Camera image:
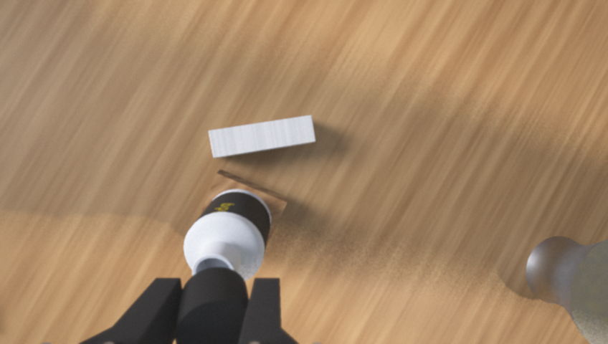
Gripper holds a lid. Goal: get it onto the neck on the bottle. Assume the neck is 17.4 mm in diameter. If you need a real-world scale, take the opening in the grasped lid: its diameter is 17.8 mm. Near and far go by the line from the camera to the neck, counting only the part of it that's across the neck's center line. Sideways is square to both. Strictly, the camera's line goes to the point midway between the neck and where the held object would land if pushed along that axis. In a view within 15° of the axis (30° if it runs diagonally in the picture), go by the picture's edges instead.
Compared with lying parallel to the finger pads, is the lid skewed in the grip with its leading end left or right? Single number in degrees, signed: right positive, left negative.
-16

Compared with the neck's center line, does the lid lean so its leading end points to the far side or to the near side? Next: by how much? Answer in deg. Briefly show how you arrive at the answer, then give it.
Leading end at [214, 294]
10 mm back along its center line: [215, 313]
If it were straight, that would be at [206, 314]
The difference has a component of 3.1 px to the near side
At about 2.49 px/mm, that's 3.1 / 2.49 = 1.2 mm
Its back end leans asin(1.2 / 10) = 7° that way, so its leading end points to the far side
So: far side, 7°

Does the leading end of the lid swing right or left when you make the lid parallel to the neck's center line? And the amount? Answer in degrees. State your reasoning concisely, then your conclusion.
Leading end at [214, 294]
10 mm back along its center line: [215, 313]
If it were straight, that would be at [206, 314]
The difference has a component of 7.6 px right
At about 3.06 px/mm, that's 7.6 / 3.06 = 2.5 mm
Its back end leans asin(2.5 / 10) = 14° that way, so its leading end points left
So: right, 14°
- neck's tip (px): [213, 273]
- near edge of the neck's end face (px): [221, 256]
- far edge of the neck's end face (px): [206, 290]
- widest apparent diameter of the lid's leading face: 67 px
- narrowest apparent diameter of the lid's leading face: 53 px
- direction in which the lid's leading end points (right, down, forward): [-0.28, -0.27, 0.92]
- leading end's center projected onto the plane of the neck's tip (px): [223, 274]
